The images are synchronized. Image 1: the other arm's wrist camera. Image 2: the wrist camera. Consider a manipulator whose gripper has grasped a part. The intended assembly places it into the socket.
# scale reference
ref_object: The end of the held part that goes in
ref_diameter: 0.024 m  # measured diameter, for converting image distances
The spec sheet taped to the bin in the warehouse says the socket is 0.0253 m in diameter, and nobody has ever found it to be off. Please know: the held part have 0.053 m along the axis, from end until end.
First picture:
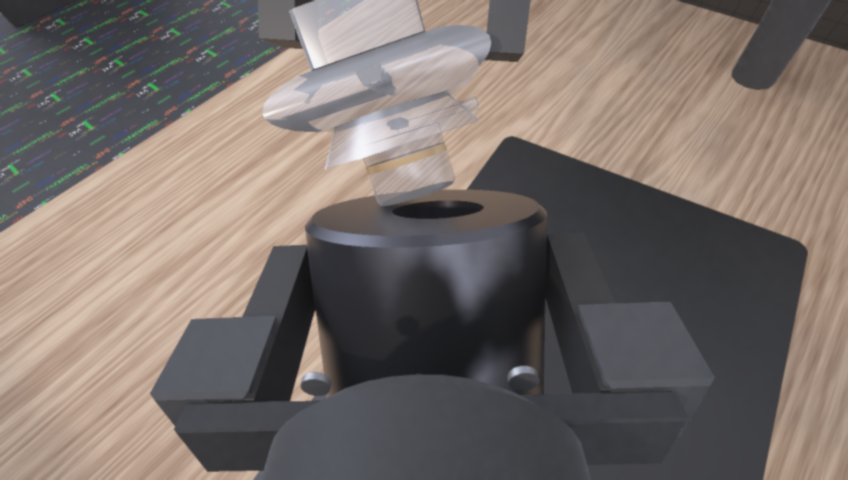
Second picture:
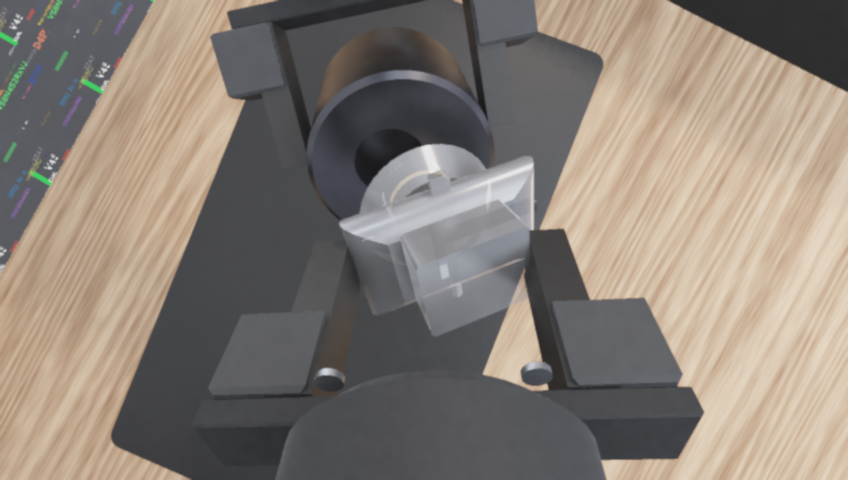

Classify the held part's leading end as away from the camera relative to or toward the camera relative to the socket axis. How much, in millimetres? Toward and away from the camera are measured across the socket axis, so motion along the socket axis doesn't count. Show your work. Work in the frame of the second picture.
The second picture: leading end at (413, 188), socket at (390, 162)
The first picture: leading end at (417, 193), socket at (437, 208)
Let g be the gap along the axis, d the offset away from the second picture's camera, and s the offset to the right in the second picture
s ≈ 6.9 mm
In the second picture it looks 9.6 mm out along the axis: 0.48 g + 0.88 d - 0.04 s = 9.6
In the first picture it looks 4.9 mm out along the axis: 0.98 g + 0.19 d + 0.02 s = 4.9
Solving: g = 3.0 mm, d = 9.6 mm
So: away, 9.6 mm
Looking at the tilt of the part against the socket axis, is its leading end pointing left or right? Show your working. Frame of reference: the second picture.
Leading end at (413, 188)
50 mm back along its center line: (473, 276)
If it were straight, that would be at (429, 286)
The difference has a component of 45.3 px right
At about 3.69 px/mm, that's 45.3 / 3.69 = 12.3 mm
Its rear end leans asin(12.3 / 50) = 14° that way, so its leading end points left
So: left
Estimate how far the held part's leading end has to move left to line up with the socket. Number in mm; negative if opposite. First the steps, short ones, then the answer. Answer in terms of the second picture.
Leading end at (413, 188), socket at (390, 162)
Gap along the axis ≈ 2.9 mm
Pushed straight in, it lands at (413, 184)
Its miss has a component of 19.5 px right
Scale that way ≈ 2.82 px/mm
Offset = 19.5 / 2.82 = 6.9 mm
So: +6.9
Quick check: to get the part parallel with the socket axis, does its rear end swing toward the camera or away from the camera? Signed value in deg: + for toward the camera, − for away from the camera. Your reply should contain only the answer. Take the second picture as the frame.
0
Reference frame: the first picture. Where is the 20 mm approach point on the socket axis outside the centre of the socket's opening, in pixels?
(434, 134)
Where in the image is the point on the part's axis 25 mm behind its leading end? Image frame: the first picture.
(390, 109)
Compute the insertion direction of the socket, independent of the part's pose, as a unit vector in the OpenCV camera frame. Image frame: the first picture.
[0.06, 0.96, 0.26]
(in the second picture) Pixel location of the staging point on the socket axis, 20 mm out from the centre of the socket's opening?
(393, 193)
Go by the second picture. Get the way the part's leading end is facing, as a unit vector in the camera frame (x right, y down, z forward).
[-0.34, -0.57, 0.75]
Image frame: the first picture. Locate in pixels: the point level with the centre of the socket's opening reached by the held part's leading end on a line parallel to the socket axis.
(417, 202)
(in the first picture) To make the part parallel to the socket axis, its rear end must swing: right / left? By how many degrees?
right, 14°
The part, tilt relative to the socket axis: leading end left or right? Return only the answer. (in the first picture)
right
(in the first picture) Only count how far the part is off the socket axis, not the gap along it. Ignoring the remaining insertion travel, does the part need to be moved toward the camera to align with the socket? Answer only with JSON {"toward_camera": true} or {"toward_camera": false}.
{"toward_camera": true}
